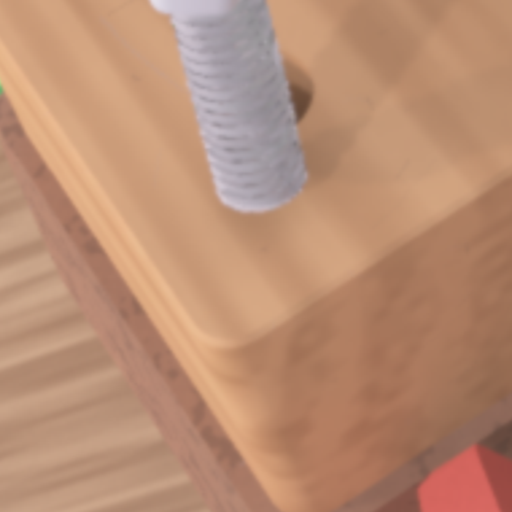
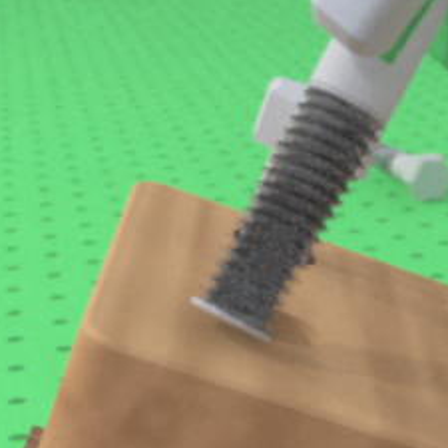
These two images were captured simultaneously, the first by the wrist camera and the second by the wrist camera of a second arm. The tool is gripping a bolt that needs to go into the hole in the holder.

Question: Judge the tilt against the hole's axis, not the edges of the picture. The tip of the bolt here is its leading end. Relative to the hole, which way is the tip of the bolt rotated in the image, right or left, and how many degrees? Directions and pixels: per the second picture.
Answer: Left, 8.0 degrees
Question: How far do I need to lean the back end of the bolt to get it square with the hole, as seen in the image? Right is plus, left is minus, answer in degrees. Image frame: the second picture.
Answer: -8.0°
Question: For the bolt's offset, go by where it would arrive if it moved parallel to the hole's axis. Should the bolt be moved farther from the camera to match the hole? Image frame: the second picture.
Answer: Yes
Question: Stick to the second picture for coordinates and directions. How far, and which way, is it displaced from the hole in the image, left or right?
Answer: 3.8 mm left
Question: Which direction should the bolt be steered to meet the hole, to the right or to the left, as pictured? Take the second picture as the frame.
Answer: It should be steered to the right.
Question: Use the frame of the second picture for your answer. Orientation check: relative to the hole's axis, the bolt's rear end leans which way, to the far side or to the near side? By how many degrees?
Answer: 16.2° to the far side
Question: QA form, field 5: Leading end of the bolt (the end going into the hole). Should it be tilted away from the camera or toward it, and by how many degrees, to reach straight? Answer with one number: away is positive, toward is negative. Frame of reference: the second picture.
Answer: 16.2°
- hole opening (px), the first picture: (259, 94)
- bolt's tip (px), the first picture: (262, 183)
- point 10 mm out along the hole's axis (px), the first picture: (235, 29)
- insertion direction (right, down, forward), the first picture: [0.24, 0.61, 0.75]
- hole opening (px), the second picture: (274, 323)
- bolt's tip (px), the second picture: (229, 322)
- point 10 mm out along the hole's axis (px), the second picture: (311, 225)
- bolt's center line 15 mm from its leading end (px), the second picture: (310, 171)
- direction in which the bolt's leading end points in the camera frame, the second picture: [-0.47, 0.88, -0.03]
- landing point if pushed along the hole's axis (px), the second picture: (224, 335)
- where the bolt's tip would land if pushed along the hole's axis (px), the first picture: (265, 190)
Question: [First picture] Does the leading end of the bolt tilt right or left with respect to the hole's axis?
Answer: left
